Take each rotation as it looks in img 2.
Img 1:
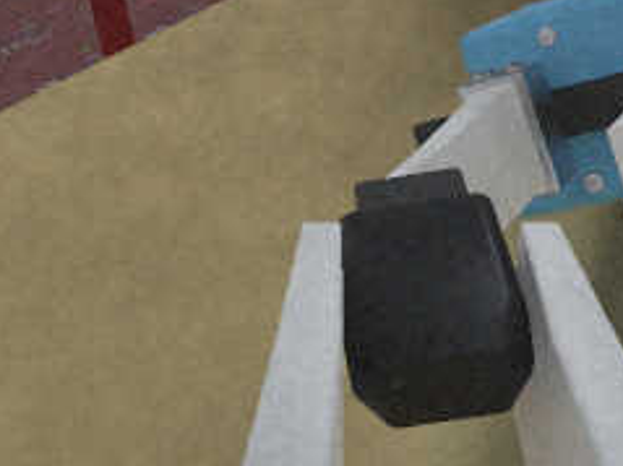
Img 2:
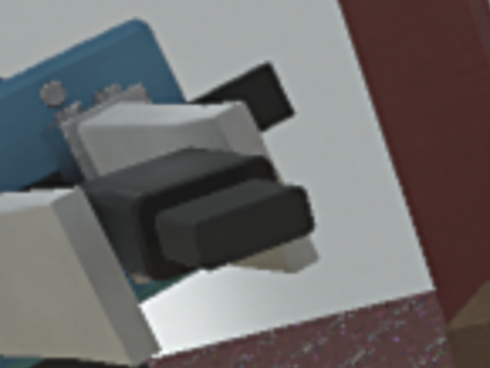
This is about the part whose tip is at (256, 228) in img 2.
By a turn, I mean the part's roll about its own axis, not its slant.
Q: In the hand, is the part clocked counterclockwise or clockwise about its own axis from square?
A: clockwise
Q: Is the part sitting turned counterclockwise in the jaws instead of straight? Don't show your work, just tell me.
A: no
